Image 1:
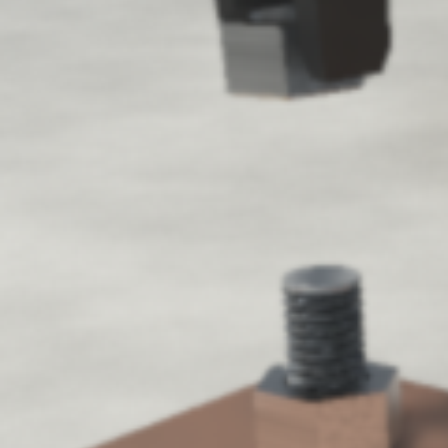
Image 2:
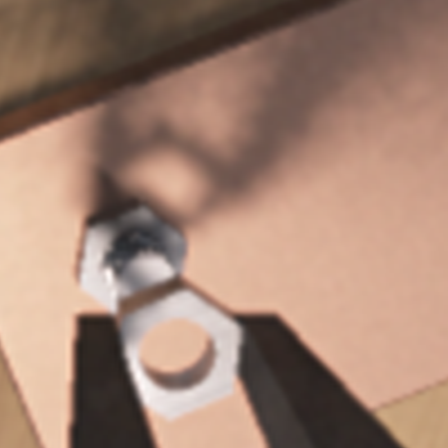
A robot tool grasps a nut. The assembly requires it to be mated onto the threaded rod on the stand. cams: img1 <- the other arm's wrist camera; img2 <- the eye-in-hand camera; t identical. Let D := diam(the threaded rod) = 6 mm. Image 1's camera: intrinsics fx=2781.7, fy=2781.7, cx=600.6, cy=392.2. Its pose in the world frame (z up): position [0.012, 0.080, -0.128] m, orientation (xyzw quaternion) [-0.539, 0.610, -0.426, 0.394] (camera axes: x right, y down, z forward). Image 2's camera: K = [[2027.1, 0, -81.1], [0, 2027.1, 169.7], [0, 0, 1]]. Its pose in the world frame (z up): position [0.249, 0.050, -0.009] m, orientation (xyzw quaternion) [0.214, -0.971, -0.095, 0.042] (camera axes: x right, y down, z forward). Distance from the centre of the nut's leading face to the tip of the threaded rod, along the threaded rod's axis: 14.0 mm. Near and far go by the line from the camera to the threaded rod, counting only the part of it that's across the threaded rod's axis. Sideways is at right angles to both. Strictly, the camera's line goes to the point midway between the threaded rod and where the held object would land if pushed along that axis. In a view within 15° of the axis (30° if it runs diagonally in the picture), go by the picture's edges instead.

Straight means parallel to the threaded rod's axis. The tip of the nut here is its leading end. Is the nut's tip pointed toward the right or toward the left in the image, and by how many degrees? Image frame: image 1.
Toward the right, 3°
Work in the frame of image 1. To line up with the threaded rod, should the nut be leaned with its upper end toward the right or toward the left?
Its upper end should be leaned toward the right.
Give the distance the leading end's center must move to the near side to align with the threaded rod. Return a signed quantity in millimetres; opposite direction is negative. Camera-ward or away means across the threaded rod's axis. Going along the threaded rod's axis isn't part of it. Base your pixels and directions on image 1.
0
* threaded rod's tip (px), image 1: (321, 275)
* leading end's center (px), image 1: (302, 84)
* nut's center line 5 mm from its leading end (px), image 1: (295, 13)
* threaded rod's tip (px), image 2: (147, 286)
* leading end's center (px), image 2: (170, 335)
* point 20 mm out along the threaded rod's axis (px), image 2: (184, 350)
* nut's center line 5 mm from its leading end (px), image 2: (177, 355)
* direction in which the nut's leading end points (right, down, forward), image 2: [0.00, -0.23, 0.97]
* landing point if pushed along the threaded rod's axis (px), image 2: (144, 291)
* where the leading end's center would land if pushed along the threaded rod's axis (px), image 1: (313, 276)
